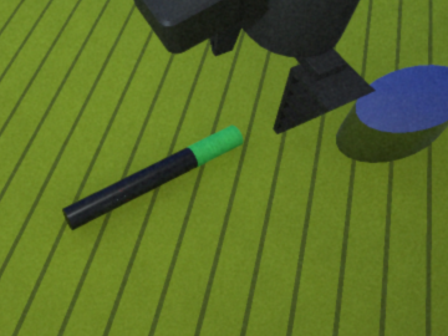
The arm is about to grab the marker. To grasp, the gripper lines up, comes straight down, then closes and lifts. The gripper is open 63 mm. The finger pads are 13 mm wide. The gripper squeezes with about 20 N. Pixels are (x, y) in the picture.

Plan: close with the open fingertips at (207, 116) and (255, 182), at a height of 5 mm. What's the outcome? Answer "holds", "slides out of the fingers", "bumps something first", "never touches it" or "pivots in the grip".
holds
